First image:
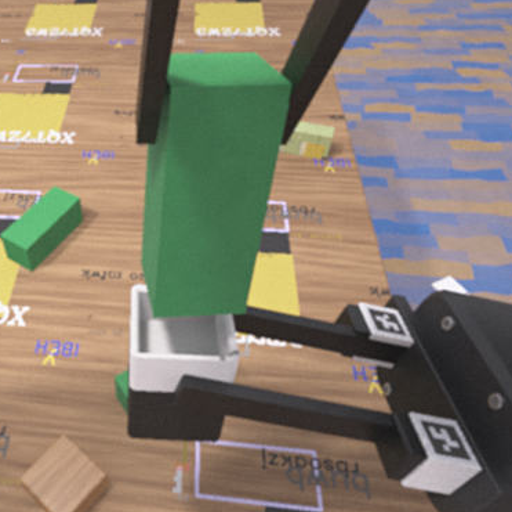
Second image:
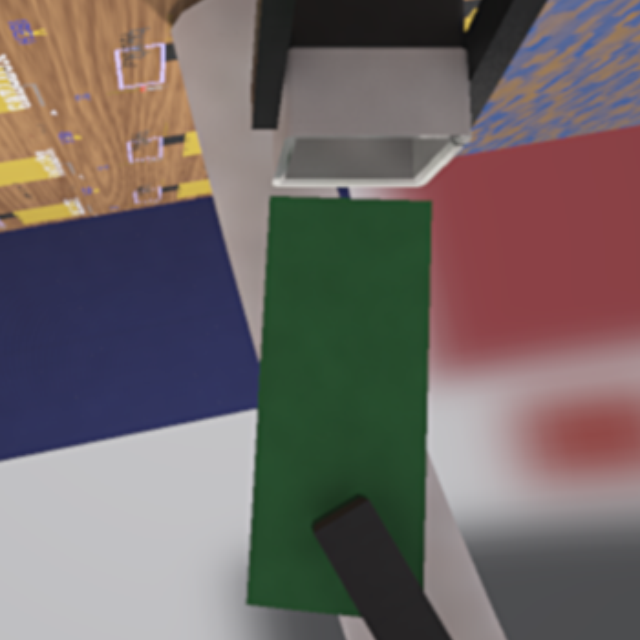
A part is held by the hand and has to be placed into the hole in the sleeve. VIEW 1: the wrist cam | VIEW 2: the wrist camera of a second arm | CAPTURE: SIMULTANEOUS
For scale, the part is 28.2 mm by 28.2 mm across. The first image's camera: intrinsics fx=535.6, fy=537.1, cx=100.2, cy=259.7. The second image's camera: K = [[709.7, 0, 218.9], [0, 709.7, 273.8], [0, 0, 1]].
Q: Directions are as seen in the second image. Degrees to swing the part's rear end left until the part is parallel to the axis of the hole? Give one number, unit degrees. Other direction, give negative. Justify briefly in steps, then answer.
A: Tip at (346, 217)
50 mm back along its center line: (335, 481)
If it were straight, that would be at (353, 481)
The difference has a component of 17.8 px left
At about 5.51 px/mm, that's 17.8 / 5.51 = 3.2 mm
Its rear end leans asin(3.2 / 50) = 4° that way, so its tip points right
So: -4
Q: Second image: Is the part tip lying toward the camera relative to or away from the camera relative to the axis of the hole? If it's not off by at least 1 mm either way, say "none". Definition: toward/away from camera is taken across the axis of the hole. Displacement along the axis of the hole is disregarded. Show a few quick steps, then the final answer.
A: The second image: tip at (346, 217), hole at (361, 163)
The first image: tip at (189, 286), hole at (182, 319)
Let g be the gap along the axis, d the offset away from the second image's camera, and s the offset to the right in the second image
s ≈ -3.4 mm
In the second image it looks 10.1 mm out along the axis: 0.96 g + 0.29 d = 10.1
In the first image it looks 1.1 mm across the axis (right is positive): -0.94 d + 0.34 s = 1.1
Solving: g = 11.2 mm, d = -2.4 mm
So: toward
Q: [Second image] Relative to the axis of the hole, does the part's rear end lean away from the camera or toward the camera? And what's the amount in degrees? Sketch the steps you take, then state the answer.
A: If it were straight, the part would be seen about 77° from end-on
It's seen about 76° from end-on
Its rear end leans 77 - 76 = 1° toward the camera, so its tip points away from the camera
So: toward, 1°
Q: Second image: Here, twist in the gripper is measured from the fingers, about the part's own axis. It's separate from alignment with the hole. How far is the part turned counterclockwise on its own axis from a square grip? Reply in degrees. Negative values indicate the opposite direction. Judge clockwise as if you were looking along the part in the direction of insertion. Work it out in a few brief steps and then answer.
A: Across its tip, its midline runs from (273, 214) to (420, 219)
Square in the fingers, that would run from (273, 213) to (419, 221)
So it's rolled about 5° counterclockwise
So: 5
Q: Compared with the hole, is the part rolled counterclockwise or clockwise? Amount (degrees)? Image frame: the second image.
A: counterclockwise, 7°
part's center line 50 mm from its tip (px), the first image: (208, 140)
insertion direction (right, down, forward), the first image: [0.00, 0.78, 0.63]
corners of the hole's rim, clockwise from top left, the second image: (298, 139), (457, 139), (414, 183), (283, 183)
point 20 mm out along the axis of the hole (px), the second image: (365, 262)
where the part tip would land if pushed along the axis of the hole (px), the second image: (344, 161)
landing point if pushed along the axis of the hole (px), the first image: (186, 311)
